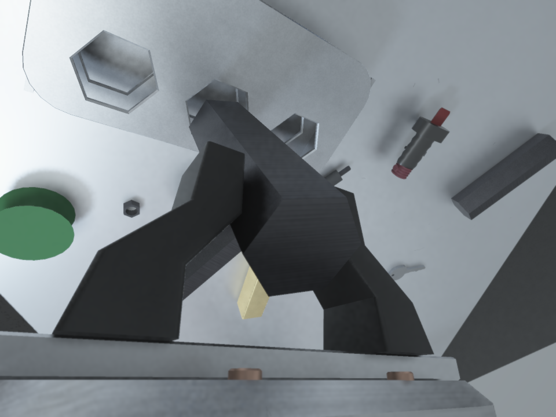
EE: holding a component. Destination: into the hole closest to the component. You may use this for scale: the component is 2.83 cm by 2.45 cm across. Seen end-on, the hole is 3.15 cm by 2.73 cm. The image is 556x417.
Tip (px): (220,128)
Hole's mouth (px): (219,113)
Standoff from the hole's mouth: 8.6 mm
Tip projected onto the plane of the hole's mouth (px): (216,119)

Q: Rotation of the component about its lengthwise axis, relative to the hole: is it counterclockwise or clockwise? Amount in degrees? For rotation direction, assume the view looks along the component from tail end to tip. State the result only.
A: Counterclockwise, 18.3°

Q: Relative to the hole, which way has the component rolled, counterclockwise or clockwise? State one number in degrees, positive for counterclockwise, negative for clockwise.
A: 18.3

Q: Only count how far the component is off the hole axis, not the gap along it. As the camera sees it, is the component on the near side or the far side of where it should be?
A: the far side

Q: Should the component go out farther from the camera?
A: No

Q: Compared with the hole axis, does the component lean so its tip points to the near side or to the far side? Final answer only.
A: Far side

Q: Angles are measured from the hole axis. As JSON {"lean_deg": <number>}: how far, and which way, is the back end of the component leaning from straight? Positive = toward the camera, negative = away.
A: {"lean_deg": 11.4}
